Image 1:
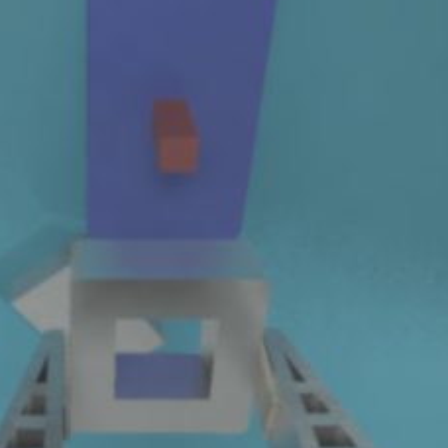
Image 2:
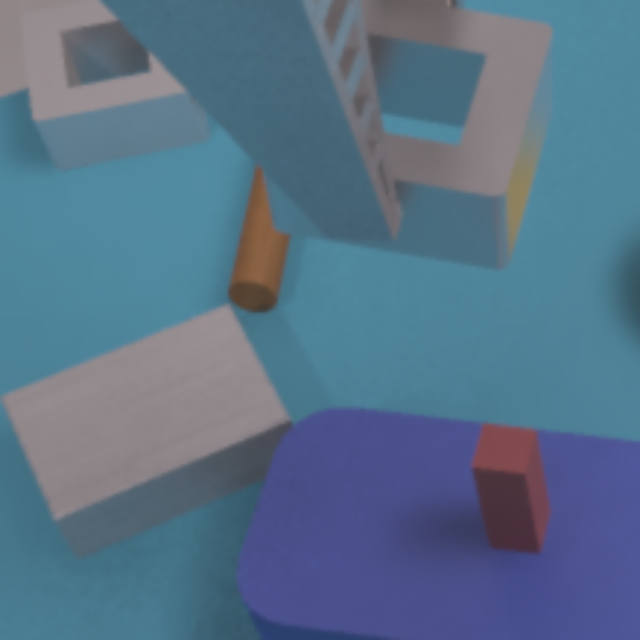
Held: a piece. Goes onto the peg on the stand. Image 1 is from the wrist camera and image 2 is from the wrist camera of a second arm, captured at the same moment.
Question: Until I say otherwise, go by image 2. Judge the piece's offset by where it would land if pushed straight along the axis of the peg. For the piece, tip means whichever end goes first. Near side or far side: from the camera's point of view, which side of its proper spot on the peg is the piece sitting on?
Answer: Far side
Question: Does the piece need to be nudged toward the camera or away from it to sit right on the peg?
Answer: Toward it
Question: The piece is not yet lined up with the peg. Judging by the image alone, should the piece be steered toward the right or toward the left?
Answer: Toward the right
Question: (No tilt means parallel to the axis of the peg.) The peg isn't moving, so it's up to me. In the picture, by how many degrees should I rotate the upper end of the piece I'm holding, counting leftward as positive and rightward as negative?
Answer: 5.3°
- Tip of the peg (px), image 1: x=178, y=155
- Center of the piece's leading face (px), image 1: x=158, y=316
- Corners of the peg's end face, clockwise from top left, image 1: x=161, y=137, x=198, y=137, x=194, y=171, x=158, y=171
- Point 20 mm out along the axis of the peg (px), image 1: x=189, y=197
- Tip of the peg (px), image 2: x=503, y=448
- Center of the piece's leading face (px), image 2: x=417, y=165
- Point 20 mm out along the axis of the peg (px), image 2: x=487, y=367
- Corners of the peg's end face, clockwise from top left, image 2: x=483, y=422, x=536, y=429, x=525, y=473, x=471, y=467
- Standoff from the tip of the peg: 51 mm
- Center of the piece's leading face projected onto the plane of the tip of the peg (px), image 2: x=468, y=397
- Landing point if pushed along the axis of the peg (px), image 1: x=138, y=185
